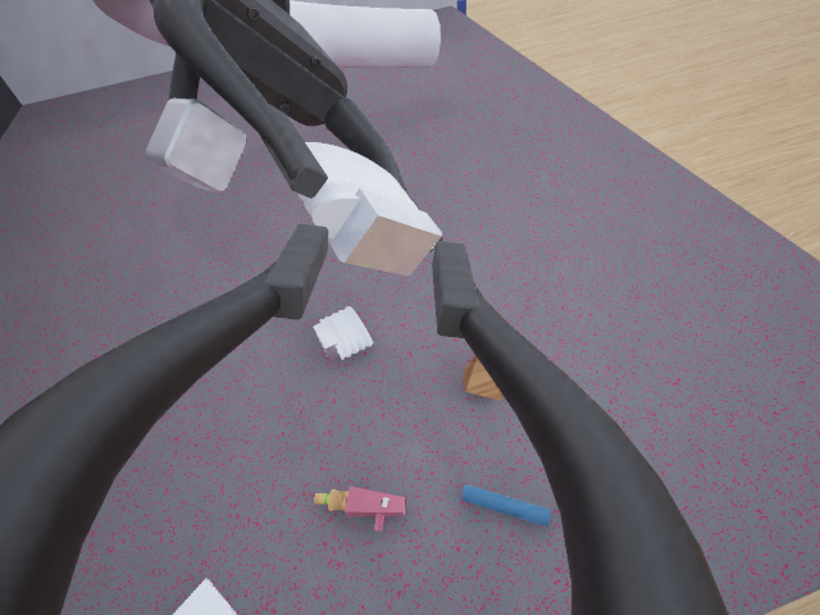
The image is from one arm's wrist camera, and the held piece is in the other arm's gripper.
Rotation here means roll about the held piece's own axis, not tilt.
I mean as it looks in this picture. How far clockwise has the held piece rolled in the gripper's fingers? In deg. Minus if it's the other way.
-7
